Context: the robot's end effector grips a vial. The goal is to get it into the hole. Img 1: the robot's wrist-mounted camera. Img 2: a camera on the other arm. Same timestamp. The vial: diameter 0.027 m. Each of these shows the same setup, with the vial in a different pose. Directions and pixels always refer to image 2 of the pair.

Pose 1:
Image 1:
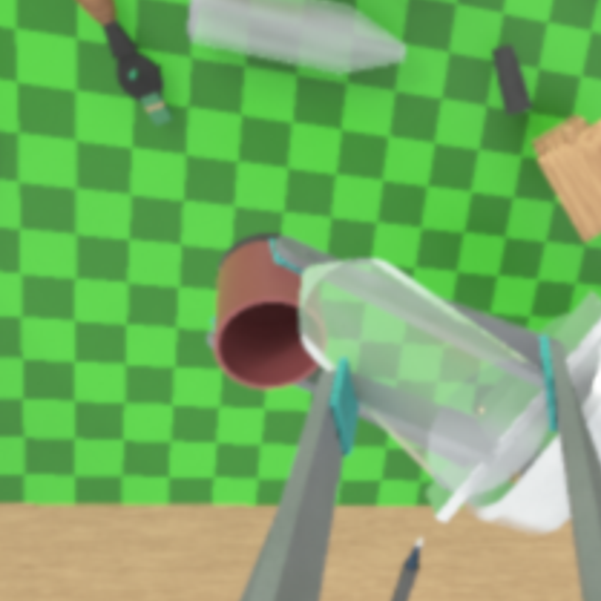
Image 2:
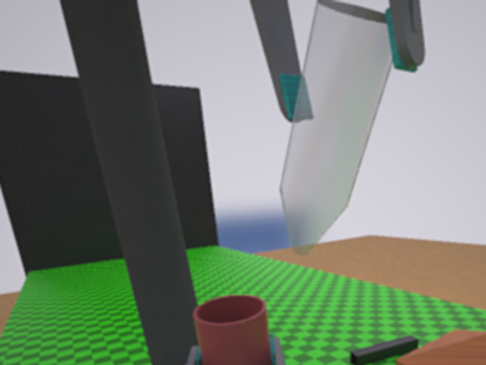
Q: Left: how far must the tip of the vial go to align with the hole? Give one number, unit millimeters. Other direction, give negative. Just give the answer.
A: 31.1
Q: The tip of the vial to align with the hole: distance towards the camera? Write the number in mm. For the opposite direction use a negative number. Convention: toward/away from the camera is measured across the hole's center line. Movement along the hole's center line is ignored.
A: 8.1
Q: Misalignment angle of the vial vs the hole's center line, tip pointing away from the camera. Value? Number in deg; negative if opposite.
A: 13
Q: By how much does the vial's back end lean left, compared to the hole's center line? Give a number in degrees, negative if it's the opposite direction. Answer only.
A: -15

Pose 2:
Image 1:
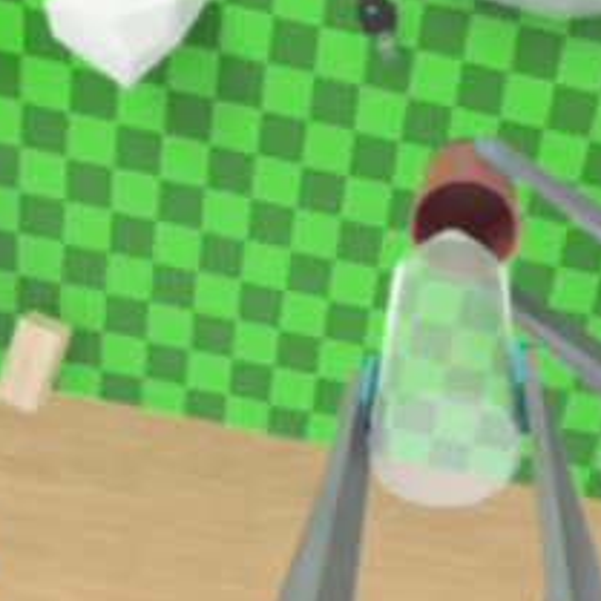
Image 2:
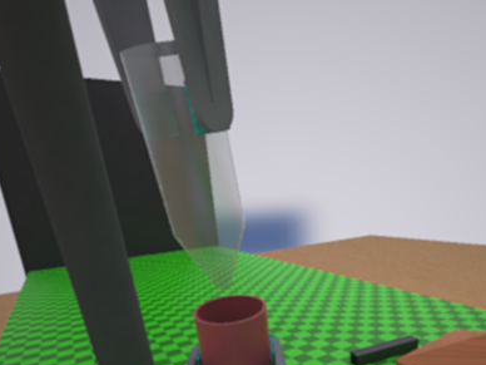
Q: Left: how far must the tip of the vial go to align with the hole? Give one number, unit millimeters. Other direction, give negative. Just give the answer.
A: -1.2
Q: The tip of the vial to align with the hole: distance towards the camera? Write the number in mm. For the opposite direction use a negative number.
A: 2.6
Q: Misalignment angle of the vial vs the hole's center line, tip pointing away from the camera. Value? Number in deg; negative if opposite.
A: 5
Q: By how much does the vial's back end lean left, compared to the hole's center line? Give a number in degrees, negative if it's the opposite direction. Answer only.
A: 5

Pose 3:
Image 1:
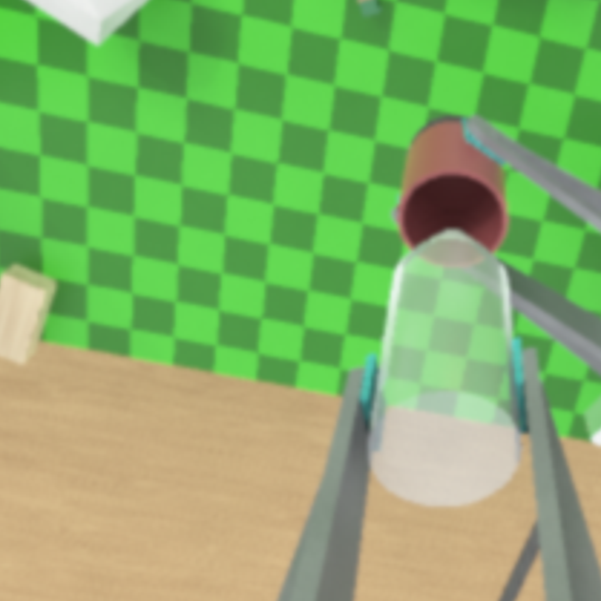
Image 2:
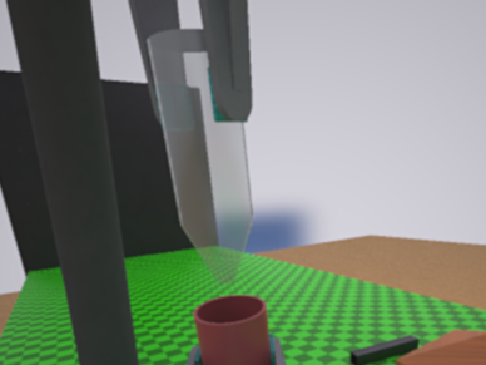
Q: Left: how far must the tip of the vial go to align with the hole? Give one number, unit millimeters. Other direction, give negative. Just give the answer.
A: 0.0
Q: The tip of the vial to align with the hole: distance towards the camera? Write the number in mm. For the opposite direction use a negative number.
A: 0.0
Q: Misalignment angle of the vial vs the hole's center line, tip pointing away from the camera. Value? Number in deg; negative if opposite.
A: 0
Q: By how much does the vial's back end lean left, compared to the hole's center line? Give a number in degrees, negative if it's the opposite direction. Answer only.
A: 0
